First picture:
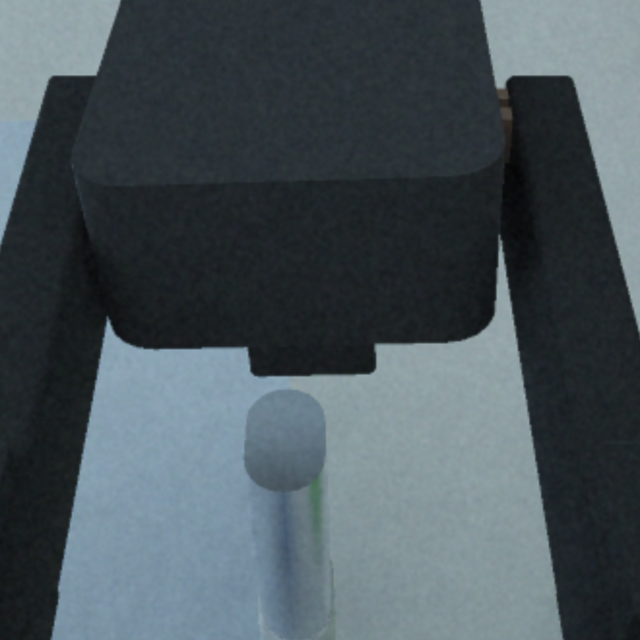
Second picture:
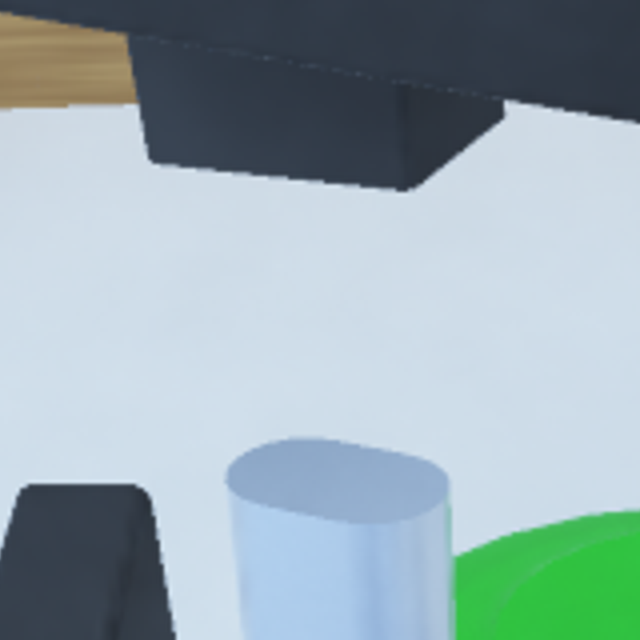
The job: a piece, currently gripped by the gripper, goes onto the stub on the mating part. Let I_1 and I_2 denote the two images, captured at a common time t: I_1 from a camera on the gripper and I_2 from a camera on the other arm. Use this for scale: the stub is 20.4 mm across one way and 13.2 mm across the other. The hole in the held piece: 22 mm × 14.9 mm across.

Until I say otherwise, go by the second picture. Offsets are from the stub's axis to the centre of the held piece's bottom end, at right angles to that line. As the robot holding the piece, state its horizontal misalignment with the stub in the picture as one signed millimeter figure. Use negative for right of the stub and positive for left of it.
-1.3 mm
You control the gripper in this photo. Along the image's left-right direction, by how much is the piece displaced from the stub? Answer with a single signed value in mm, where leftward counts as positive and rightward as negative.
-1.3 mm
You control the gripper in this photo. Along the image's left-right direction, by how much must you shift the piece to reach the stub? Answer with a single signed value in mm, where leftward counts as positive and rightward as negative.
+1.3 mm
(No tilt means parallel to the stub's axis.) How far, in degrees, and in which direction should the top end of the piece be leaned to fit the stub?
3.4° to the right
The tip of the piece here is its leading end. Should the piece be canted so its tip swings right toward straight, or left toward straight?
Left
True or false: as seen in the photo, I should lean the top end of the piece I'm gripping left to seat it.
False
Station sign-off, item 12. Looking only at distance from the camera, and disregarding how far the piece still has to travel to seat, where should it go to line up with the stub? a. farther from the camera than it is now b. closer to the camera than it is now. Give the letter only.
b
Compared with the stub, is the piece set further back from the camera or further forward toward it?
Further back
